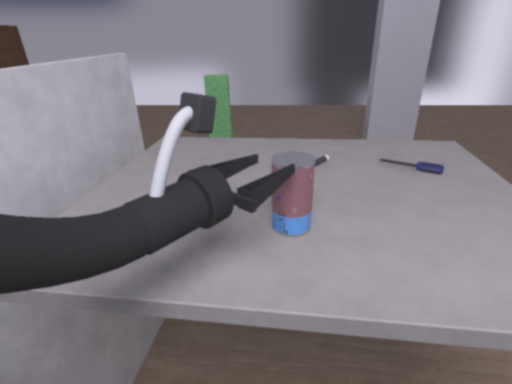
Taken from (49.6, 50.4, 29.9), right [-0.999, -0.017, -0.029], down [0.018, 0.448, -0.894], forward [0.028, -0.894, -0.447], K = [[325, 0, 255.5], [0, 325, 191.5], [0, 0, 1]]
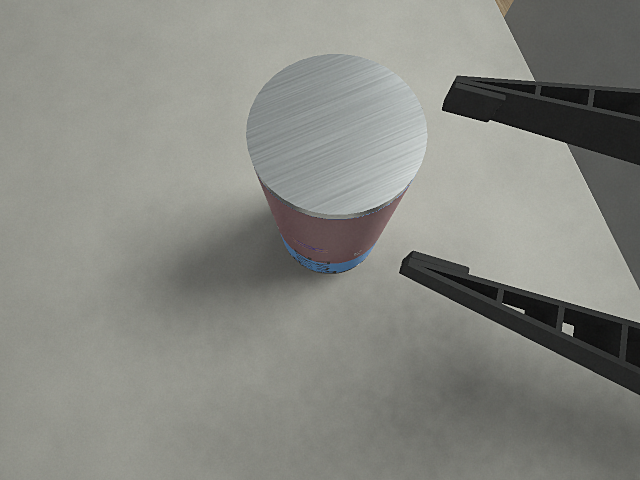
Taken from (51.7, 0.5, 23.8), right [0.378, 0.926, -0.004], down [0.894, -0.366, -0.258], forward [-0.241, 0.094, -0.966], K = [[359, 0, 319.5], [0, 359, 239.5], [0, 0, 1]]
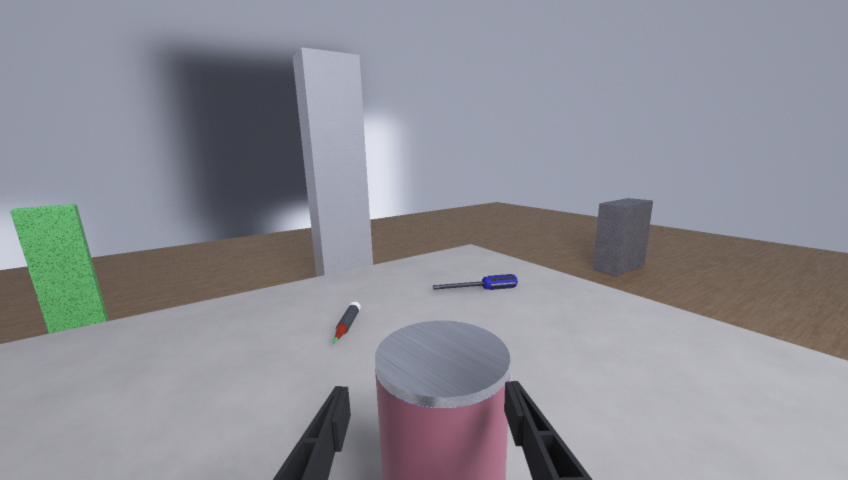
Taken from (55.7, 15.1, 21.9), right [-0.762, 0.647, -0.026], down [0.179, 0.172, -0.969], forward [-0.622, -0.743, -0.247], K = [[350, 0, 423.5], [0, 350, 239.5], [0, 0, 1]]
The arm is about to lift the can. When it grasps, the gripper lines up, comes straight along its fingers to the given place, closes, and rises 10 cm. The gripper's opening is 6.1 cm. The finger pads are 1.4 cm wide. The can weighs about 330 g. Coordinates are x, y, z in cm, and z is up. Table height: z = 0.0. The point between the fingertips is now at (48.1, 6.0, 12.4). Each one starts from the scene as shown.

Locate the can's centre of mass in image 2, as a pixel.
(331, 193)

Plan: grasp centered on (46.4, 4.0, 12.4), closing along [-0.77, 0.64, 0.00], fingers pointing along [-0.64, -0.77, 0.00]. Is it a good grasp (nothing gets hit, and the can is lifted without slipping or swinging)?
No.

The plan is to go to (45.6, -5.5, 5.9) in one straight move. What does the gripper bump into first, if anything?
The can
